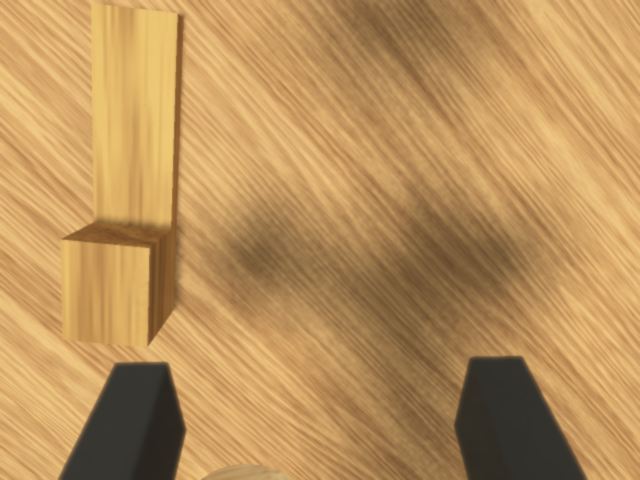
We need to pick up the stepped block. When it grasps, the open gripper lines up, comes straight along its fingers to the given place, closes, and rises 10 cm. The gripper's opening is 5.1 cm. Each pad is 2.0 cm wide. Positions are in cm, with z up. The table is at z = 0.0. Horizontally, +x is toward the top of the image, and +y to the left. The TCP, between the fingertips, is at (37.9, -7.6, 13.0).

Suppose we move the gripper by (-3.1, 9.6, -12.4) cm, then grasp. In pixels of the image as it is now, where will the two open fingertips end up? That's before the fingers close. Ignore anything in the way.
(37, 304) and (155, 302)

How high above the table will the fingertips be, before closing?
0.7 cm

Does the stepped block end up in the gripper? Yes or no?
No

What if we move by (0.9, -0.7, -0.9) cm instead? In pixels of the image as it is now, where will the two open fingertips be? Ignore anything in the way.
(223, 330) and (487, 326)

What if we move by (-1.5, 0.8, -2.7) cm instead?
(180, 390) and (393, 386)

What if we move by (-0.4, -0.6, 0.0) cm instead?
(214, 418) and (493, 414)

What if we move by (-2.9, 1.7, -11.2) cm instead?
(213, 309) and (338, 307)
